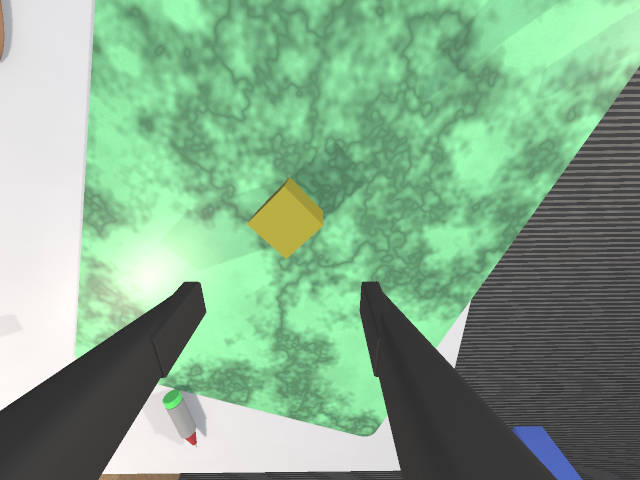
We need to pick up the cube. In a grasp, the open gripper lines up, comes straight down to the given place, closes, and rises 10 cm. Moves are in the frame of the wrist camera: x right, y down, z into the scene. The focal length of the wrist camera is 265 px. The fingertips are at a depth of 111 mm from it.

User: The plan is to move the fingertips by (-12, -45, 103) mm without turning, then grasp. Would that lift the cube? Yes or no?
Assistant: Yes
